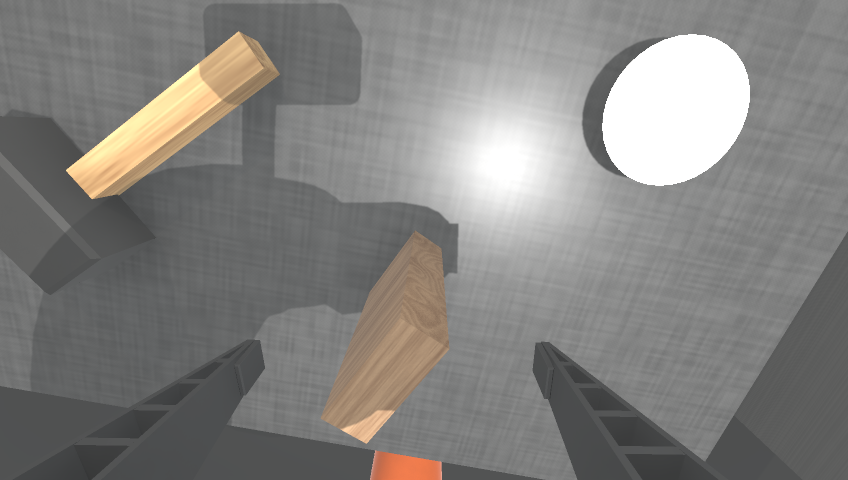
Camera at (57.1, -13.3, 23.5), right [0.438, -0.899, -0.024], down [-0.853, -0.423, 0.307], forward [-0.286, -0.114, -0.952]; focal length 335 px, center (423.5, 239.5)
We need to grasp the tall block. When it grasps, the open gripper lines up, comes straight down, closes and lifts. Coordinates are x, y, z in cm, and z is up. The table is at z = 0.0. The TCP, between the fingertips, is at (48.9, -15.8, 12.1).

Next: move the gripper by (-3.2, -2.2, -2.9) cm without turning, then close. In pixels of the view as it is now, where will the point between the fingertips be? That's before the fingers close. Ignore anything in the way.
(415, 383)

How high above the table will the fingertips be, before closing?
9.2 cm

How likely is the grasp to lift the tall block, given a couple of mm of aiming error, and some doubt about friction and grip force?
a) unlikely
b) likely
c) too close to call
c
